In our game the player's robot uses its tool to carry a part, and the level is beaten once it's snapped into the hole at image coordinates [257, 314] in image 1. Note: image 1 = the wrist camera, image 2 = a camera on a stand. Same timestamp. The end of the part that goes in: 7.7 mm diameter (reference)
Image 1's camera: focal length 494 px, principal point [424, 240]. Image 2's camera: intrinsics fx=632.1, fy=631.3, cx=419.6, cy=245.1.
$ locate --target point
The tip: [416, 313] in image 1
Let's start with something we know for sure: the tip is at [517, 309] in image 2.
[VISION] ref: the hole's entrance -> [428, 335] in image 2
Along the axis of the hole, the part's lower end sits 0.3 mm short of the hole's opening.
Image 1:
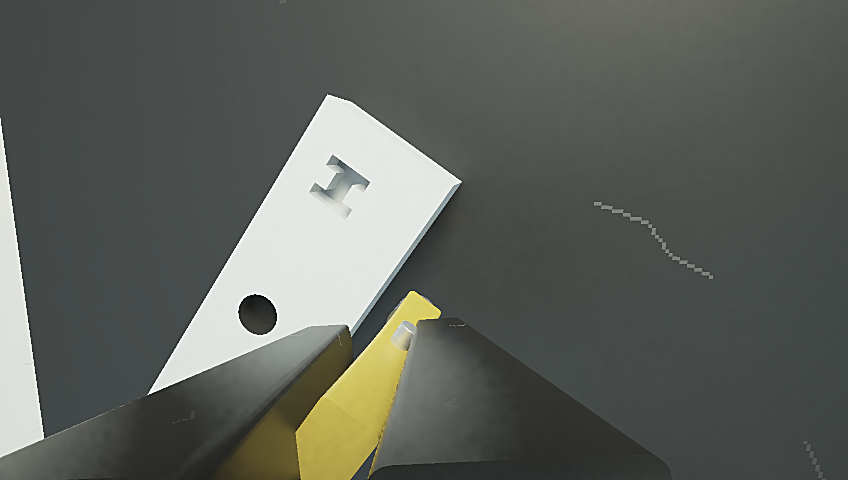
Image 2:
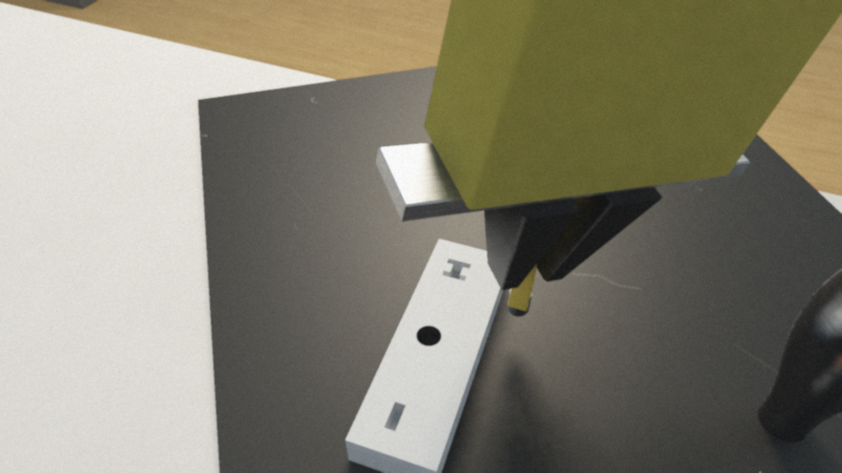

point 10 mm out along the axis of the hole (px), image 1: [229, 331]
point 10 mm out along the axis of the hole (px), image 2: [429, 317]
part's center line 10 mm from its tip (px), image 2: [521, 290]
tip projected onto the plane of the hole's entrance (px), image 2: [517, 309]
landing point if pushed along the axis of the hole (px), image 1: [417, 312]

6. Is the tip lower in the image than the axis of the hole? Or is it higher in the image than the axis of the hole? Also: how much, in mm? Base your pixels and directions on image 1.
higher, 2 mm

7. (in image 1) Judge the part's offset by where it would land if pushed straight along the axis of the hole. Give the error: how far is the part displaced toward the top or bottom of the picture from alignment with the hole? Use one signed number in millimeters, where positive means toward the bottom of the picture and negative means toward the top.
-2 mm

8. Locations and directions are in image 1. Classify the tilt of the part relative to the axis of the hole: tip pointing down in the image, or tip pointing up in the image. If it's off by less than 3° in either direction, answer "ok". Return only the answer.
ok

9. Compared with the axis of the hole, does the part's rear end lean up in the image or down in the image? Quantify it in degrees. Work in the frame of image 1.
up, 2°

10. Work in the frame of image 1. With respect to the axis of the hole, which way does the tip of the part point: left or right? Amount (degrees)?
left, 1°
